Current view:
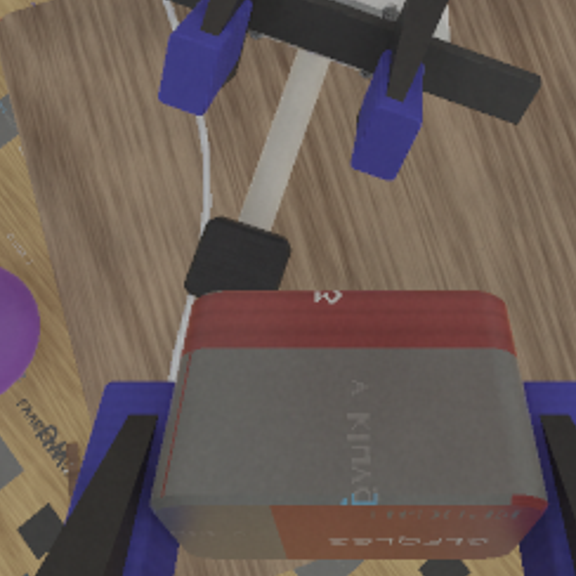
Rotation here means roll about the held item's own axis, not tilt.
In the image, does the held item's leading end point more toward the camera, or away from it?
Away
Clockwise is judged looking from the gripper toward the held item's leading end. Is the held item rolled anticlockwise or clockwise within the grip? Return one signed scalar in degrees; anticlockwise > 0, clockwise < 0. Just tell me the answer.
0
